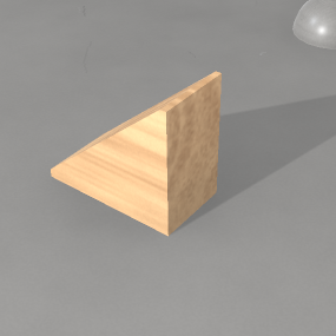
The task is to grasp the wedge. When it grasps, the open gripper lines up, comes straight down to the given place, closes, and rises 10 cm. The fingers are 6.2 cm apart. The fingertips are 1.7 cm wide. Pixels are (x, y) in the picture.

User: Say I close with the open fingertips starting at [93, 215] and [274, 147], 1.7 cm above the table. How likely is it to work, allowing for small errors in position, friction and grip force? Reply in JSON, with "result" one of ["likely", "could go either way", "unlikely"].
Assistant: {"result": "could go either way"}
